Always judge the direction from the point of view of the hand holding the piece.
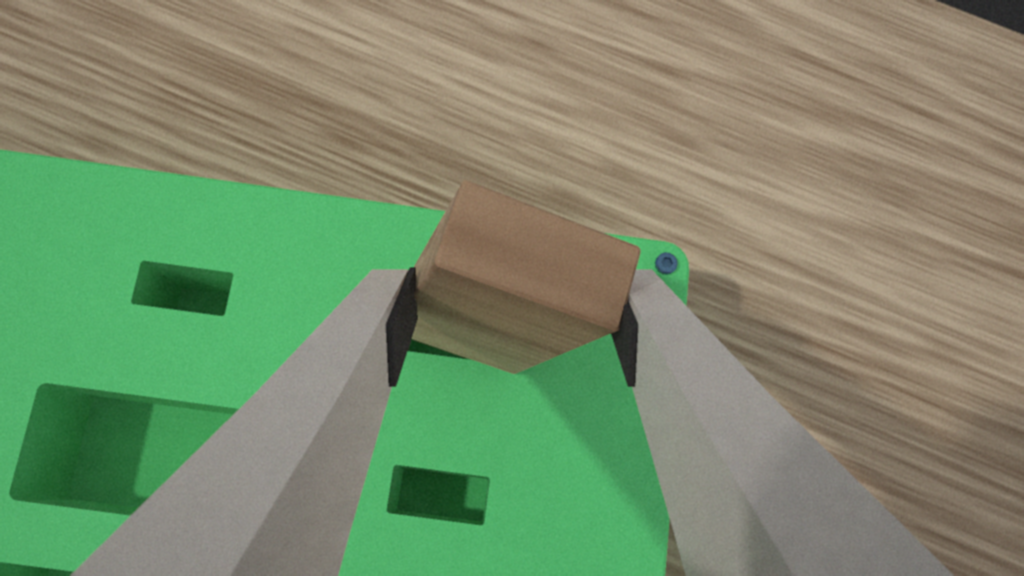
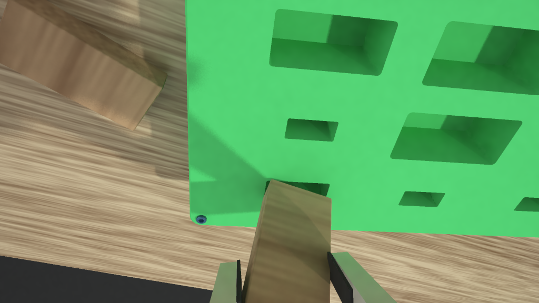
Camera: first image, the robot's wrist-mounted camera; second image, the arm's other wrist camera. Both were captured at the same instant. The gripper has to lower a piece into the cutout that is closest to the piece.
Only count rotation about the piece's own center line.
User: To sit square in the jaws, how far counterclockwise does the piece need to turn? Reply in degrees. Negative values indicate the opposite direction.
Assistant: 17

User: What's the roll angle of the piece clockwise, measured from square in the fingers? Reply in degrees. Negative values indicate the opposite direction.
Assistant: 17
